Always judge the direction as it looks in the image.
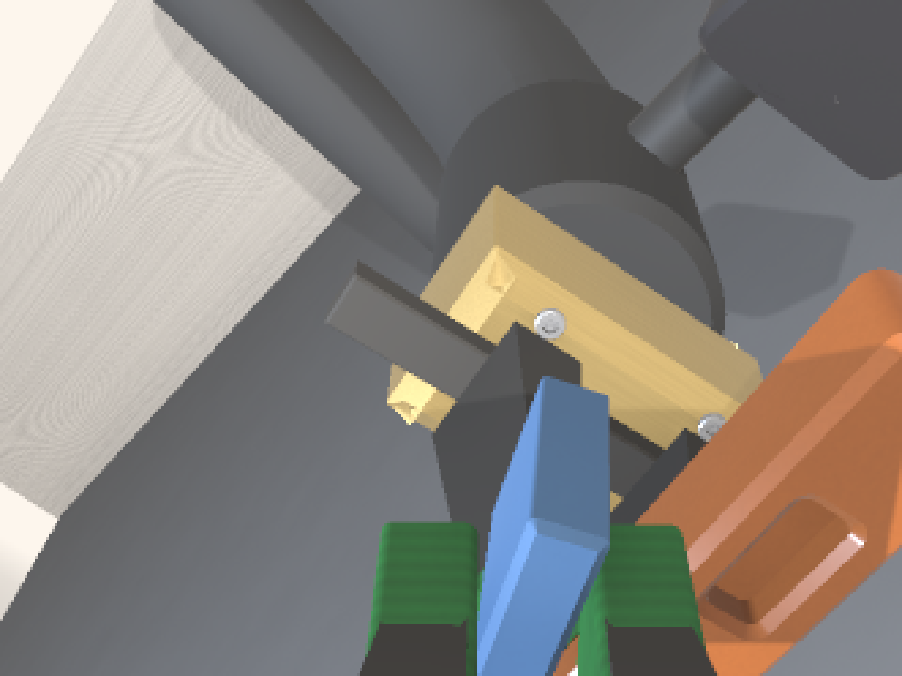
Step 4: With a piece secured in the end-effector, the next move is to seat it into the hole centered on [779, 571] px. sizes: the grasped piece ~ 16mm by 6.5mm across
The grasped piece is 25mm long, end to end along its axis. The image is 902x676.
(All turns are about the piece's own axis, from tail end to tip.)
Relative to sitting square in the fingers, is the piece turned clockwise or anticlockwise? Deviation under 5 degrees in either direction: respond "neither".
clockwise
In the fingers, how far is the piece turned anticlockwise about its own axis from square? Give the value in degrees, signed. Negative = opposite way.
-16
